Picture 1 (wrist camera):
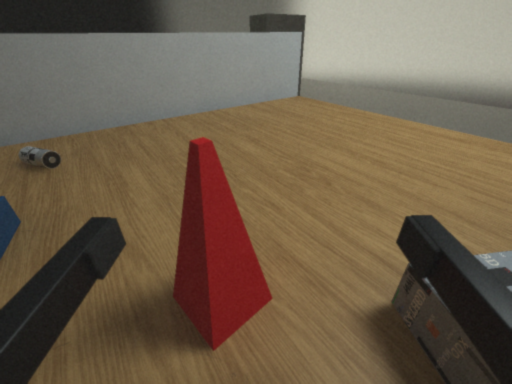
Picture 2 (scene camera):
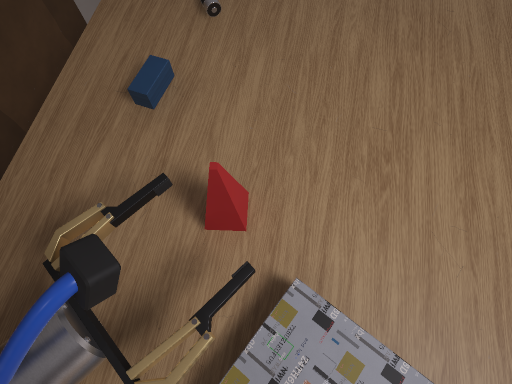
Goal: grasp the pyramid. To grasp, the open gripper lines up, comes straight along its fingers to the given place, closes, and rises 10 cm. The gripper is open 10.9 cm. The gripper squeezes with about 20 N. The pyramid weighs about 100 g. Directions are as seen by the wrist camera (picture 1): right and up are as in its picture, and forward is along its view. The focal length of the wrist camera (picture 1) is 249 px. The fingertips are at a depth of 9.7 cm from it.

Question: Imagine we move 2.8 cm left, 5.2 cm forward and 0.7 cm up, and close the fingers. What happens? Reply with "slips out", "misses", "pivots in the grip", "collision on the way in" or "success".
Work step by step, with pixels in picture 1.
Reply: Open fingertips: [122, 205] and [303, 204]
Their height above the table: 7.2 cm
Way in: clear.
The fingers overlap it by 3.1 cm from their tips.
Width at the pads: 3.7 cm
Once gripped, the pads press on it about 15° from head-on.
Weight: about 100 g
Center of mass: [217, 264]
The pads can hold that.
Answer: success
